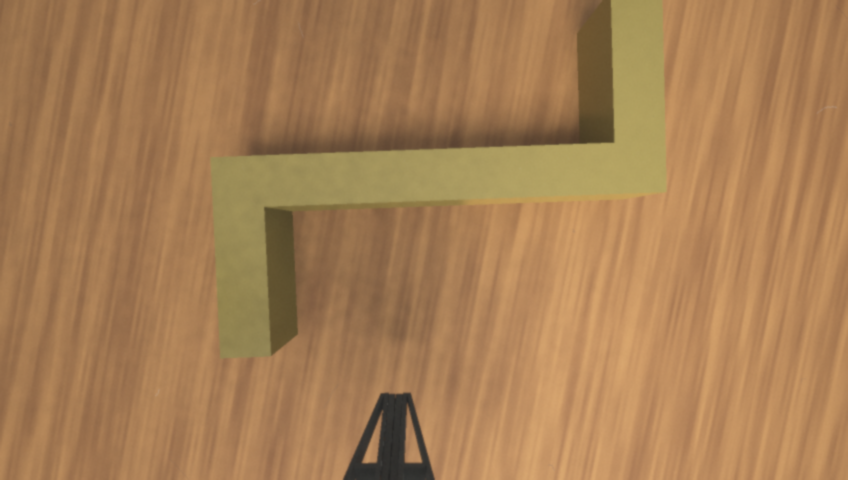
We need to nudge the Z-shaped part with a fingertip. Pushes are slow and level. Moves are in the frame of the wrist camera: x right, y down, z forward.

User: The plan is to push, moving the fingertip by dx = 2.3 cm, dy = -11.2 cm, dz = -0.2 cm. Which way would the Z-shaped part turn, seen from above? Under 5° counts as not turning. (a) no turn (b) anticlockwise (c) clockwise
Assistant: a

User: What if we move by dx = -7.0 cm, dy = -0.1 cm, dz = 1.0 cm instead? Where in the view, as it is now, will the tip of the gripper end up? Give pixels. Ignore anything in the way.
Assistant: (218, 383)

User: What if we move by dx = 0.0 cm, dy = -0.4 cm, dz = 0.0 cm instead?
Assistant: (396, 387)
